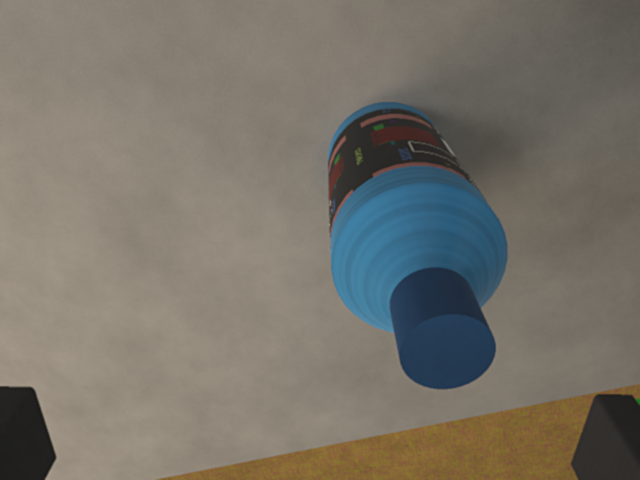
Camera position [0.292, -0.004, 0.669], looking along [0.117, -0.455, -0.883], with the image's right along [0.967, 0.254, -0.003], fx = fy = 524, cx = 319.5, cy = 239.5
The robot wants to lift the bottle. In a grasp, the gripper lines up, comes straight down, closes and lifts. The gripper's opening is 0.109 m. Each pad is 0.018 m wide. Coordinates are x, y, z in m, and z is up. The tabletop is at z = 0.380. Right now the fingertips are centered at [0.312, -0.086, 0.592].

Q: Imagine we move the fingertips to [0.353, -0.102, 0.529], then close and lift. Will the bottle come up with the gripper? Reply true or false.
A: true

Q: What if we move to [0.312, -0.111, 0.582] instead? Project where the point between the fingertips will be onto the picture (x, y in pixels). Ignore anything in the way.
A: [289, 464]

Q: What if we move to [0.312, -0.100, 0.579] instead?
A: [300, 426]

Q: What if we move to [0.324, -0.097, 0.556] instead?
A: [346, 360]

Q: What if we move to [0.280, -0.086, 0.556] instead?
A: [194, 294]

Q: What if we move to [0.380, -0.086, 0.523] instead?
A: [513, 302]
